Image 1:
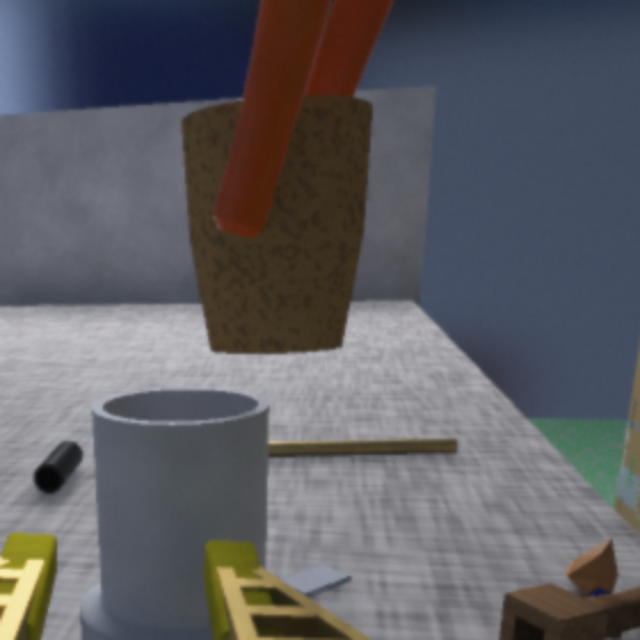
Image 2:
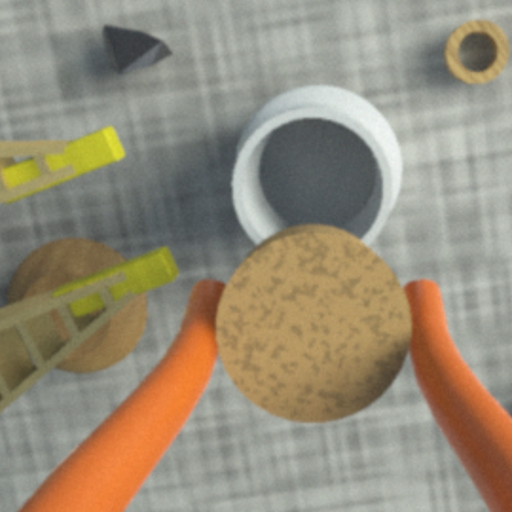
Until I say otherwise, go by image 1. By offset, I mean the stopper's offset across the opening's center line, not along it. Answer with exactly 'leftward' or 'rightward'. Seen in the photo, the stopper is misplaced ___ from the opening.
rightward
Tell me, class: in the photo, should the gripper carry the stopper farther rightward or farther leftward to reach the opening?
It should carry it farther leftward.
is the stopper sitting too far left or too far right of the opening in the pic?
too far right
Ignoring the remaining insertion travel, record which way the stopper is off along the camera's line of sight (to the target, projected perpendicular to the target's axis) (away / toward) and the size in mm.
Toward, 6.1 mm
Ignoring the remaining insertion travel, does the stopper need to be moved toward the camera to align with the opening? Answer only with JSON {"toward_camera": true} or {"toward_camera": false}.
{"toward_camera": false}
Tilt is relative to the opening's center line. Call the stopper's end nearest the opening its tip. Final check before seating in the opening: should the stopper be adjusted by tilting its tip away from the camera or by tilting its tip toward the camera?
It should be adjusted by tilting its tip 3° away from the camera.
